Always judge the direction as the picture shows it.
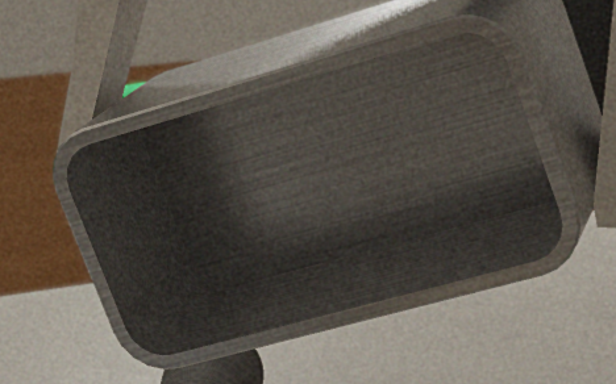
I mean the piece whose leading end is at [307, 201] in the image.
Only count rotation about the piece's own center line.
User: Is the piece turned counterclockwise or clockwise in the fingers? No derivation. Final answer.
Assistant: Counterclockwise
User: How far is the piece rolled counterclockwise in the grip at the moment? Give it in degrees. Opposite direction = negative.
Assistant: 20
